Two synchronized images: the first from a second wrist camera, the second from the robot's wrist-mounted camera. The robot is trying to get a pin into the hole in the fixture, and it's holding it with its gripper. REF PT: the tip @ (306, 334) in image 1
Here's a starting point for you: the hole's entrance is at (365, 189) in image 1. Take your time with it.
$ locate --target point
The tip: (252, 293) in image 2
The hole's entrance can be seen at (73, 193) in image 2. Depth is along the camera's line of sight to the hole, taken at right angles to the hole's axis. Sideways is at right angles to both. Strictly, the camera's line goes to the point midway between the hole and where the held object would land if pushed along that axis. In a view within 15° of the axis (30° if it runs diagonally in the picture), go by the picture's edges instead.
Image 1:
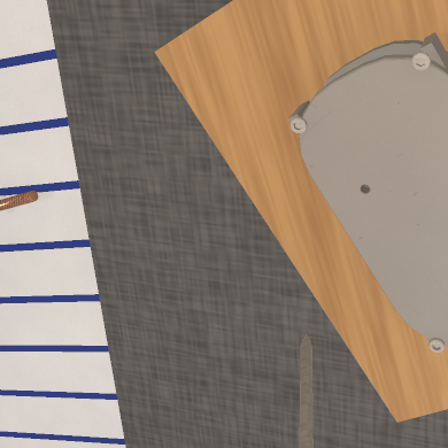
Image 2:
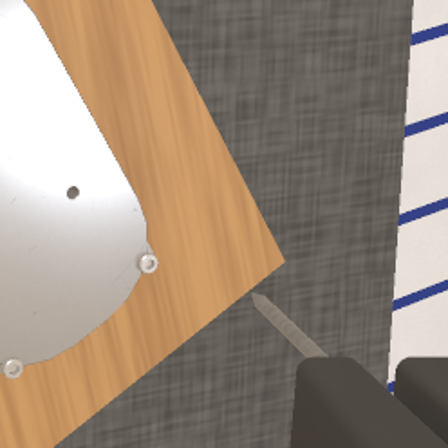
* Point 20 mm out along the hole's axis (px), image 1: (349, 228)
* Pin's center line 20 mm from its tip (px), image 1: (306, 428)
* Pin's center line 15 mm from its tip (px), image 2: (296, 336)
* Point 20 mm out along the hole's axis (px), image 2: (123, 221)
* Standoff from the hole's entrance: 57 mm
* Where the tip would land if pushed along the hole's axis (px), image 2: (73, 193)
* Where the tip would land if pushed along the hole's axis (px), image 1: (365, 189)

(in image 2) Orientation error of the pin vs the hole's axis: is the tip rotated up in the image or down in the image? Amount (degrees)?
Up, 8°

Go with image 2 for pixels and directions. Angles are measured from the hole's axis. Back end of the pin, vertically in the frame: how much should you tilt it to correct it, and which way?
8°, up

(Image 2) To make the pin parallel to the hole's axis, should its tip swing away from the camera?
No

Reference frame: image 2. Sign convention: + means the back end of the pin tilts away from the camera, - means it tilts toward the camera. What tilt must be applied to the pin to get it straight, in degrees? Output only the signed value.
+13

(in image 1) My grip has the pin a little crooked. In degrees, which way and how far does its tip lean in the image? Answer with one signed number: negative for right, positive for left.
15°

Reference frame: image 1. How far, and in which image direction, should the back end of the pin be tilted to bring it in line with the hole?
15° to the left
